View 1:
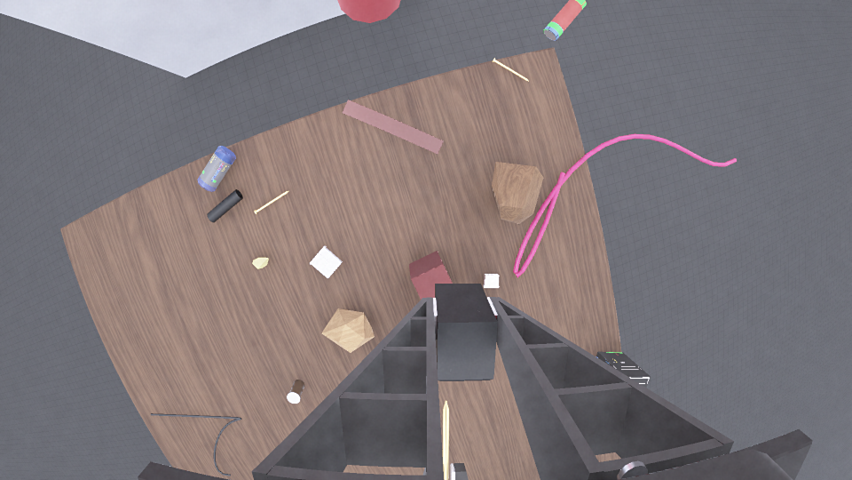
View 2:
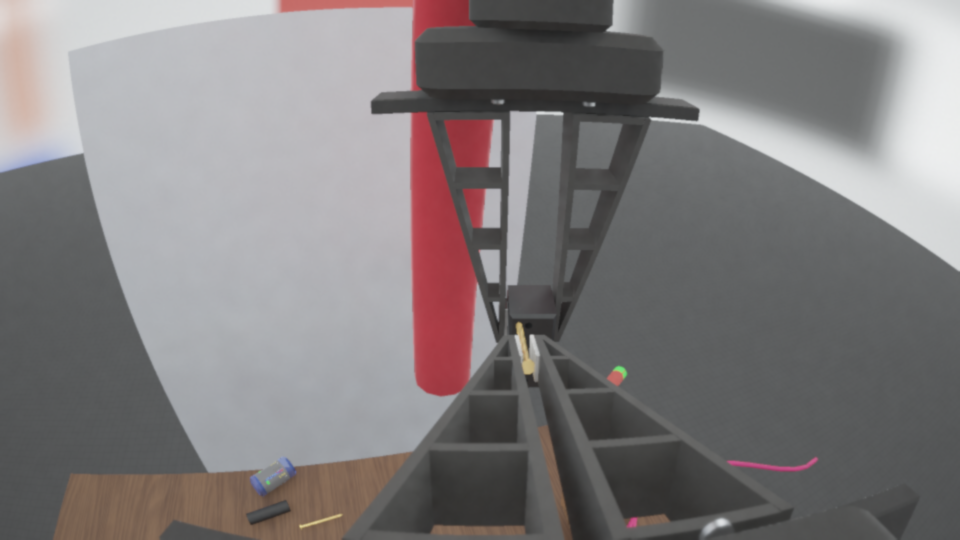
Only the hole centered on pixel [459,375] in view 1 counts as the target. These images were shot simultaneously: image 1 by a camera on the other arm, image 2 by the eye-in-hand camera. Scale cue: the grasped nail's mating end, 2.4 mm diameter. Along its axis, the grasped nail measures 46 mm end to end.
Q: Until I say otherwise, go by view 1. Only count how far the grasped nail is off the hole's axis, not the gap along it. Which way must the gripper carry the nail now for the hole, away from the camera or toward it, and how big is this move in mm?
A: Away from the camera, 7.6 mm.
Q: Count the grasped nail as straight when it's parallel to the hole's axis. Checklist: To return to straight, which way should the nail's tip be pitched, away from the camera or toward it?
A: The tip should be pitched 19° toward the camera.
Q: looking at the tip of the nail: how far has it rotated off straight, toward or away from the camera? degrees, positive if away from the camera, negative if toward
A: +19°
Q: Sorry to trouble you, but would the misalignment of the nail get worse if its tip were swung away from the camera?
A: Yes
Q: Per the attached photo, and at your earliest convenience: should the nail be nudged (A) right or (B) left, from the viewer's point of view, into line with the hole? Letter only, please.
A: A
